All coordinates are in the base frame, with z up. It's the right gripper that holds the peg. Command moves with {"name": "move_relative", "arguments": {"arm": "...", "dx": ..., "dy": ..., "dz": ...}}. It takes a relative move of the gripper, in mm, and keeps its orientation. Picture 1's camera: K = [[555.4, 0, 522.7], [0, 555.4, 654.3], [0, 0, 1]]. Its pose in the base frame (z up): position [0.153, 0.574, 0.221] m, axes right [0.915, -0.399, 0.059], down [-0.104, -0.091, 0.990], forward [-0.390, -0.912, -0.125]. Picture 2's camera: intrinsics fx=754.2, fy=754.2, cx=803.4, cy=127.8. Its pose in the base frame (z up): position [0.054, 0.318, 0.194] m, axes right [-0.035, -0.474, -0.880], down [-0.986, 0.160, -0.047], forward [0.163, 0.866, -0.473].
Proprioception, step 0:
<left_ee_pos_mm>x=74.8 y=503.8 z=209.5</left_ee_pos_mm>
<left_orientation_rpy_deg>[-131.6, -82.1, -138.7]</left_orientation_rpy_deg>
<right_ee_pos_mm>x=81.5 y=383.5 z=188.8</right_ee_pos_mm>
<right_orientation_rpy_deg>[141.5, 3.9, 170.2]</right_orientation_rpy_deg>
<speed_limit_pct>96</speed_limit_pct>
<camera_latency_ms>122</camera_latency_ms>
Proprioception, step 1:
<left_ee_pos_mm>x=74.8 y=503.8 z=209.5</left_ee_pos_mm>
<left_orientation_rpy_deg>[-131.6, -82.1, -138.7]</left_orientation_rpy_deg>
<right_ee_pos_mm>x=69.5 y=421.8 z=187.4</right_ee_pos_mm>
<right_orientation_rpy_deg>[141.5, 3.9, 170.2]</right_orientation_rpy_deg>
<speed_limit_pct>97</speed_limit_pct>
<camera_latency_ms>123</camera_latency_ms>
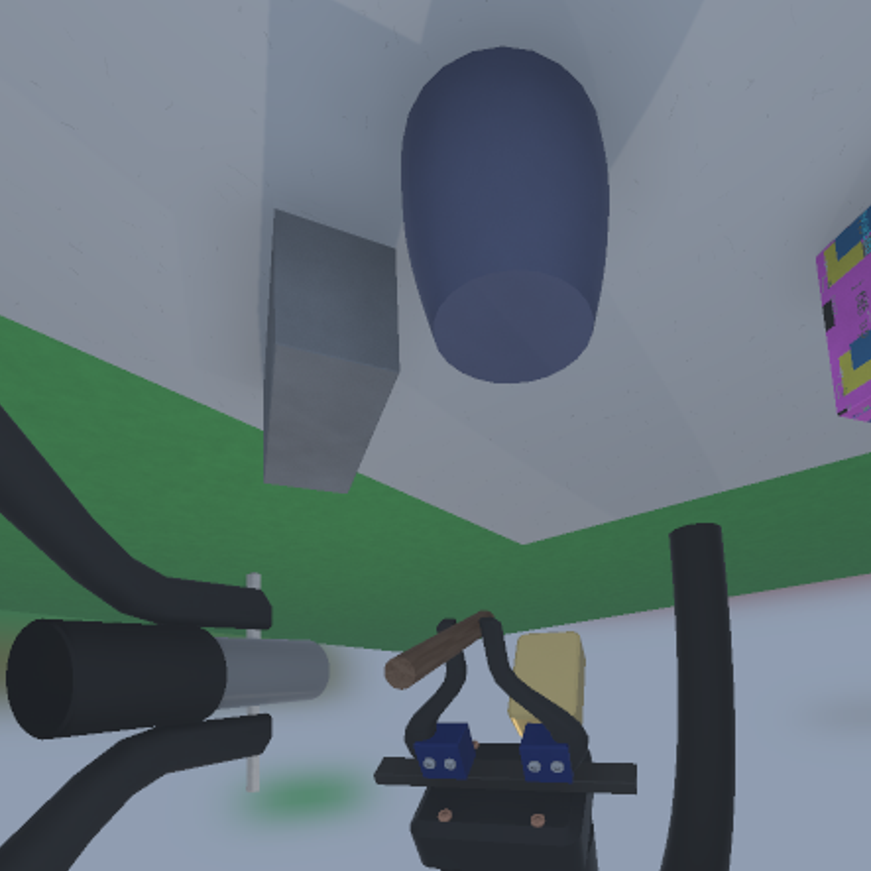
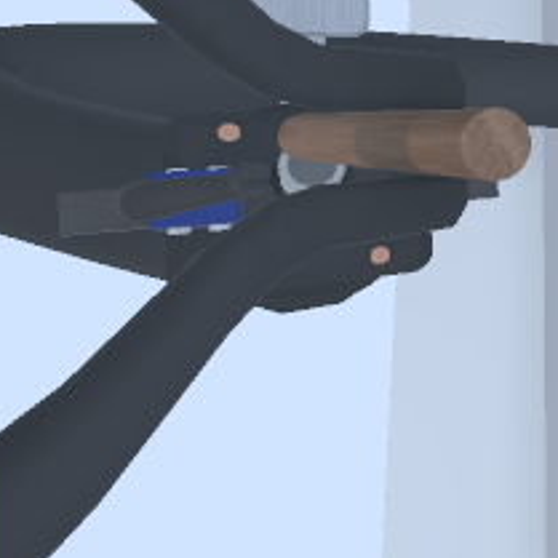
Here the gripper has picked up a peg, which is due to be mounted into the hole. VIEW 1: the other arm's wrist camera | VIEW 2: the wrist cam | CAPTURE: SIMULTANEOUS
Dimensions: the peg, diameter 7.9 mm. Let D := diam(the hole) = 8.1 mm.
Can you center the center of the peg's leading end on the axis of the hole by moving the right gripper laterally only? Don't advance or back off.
{"name": "move_relative", "arguments": {"arm": "right", "dx": -1.4, "dy": 0.1, "dz": -1.6}}

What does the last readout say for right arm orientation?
[141.5, 3.9, 170.2]

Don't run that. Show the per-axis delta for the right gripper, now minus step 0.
x=-12.0 y=38.3 z=-1.4

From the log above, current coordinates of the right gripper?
x=69.5 y=421.8 z=187.4

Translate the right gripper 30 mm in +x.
{"name": "move_relative", "arguments": {"arm": "right", "dx": 30.0, "dy": 0.0, "dz": 0.0}}
